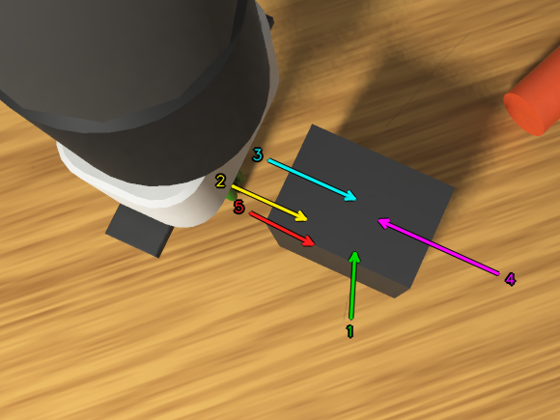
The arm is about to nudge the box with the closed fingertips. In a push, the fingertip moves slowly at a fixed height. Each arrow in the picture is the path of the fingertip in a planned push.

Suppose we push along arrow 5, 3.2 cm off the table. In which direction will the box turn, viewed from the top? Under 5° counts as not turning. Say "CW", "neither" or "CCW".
CCW
